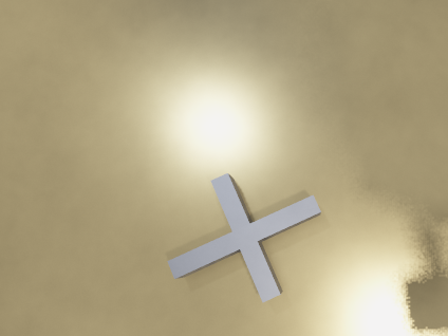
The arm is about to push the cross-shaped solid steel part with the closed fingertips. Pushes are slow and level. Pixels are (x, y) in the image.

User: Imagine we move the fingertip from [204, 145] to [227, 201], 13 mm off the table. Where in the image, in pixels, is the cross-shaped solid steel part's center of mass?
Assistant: [247, 237]

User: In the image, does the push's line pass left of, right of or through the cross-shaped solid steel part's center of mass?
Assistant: Through it

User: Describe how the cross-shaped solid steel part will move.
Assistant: It slides along with almost no turn.
